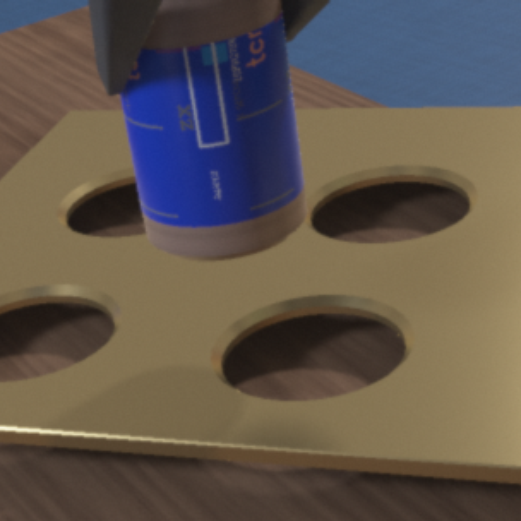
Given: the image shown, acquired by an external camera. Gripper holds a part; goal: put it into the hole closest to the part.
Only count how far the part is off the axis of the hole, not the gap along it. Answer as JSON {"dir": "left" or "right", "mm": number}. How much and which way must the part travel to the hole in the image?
{"dir": "right", "mm": 14.3}

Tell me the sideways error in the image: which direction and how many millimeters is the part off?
Left, 14.3 mm

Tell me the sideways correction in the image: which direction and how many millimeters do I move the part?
Right, 14.3 mm

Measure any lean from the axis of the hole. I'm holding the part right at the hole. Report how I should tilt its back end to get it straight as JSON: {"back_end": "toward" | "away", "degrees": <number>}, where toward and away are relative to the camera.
{"back_end": "toward", "degrees": 3}

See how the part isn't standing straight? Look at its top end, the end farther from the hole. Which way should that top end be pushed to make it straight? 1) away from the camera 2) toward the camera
2
